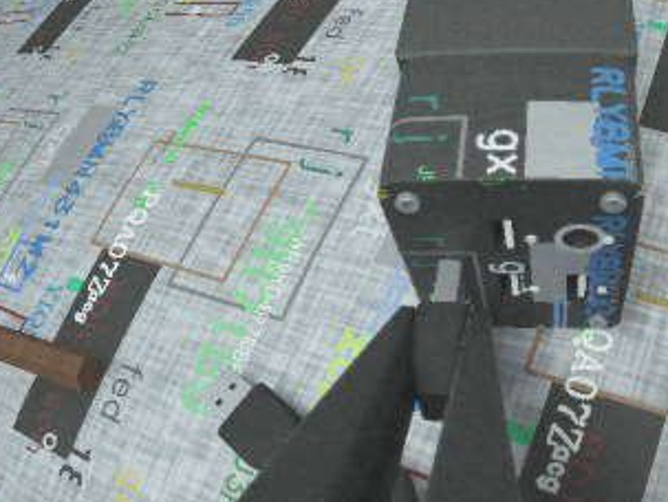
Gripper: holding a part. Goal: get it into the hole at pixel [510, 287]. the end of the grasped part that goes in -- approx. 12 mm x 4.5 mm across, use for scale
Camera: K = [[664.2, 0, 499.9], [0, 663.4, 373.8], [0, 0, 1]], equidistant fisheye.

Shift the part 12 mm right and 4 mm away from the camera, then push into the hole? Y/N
No. Tilt the part's tail end 9° away from the camera, pivoting on its leading end. Twist it 3° counterclockwise, as seen from its tail end. Then make that move, and guide it straight in.
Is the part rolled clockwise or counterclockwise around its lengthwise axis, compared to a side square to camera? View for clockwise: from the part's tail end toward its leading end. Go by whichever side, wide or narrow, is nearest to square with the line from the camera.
counterclockwise
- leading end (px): [452, 278]
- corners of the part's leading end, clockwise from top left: [439, 259], [461, 259], [465, 296], [444, 295]
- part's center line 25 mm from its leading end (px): [439, 384]
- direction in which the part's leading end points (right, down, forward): [0.06, -0.86, 0.50]
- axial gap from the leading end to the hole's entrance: 1 mm
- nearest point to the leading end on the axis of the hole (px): [510, 292]
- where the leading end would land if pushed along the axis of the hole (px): [453, 273]
